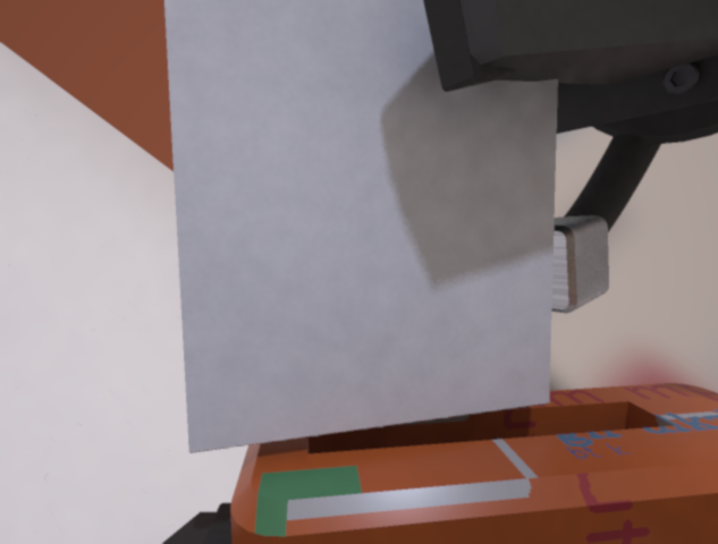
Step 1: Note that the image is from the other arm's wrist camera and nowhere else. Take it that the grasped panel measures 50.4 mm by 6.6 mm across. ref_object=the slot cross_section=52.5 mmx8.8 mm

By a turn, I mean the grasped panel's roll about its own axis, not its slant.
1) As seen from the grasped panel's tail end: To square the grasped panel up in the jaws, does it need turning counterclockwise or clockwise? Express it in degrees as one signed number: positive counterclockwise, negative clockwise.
23
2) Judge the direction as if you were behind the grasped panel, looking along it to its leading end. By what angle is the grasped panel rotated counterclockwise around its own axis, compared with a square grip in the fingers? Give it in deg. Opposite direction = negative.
-23
